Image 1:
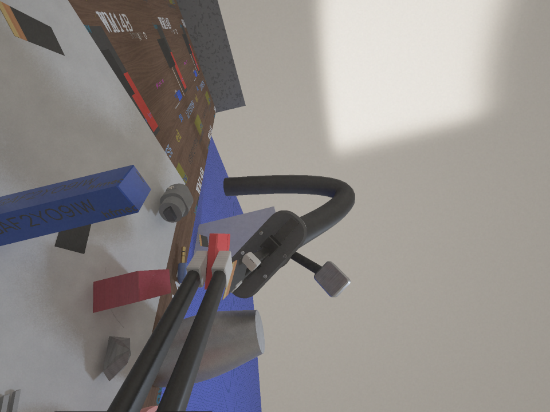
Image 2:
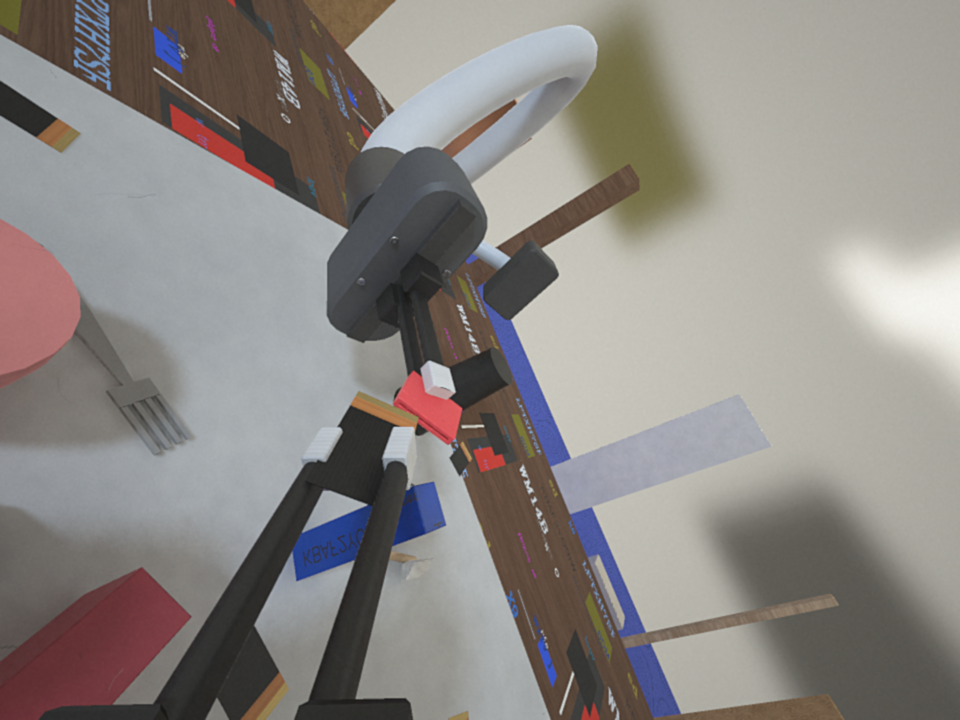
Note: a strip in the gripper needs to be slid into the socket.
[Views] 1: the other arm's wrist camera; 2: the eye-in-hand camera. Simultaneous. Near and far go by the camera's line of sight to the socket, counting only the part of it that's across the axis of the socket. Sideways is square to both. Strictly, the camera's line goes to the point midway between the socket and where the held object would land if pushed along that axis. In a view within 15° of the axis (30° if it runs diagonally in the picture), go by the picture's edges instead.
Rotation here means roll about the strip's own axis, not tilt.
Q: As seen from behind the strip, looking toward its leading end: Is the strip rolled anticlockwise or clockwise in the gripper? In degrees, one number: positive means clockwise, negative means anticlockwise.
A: 29

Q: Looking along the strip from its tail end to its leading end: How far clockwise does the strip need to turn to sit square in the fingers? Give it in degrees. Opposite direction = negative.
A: -29

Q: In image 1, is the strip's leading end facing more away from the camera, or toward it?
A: toward

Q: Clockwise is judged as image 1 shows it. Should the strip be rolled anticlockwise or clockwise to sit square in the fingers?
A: clockwise

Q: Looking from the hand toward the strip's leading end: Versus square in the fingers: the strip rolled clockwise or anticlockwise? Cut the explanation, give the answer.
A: clockwise
